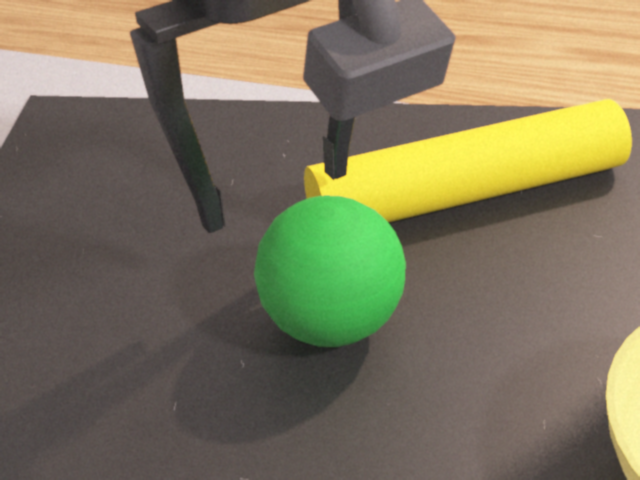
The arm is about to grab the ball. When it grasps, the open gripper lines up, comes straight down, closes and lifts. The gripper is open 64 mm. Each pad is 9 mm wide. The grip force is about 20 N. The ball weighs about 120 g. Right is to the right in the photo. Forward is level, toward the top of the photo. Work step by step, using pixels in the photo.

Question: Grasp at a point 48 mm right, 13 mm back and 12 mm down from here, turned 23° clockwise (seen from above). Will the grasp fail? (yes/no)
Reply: Open fingertips: (309, 238) and (433, 221)
Their height above the table: 38 mm
Way in: a finger hits the ball at (308, 199).
Answer: yes
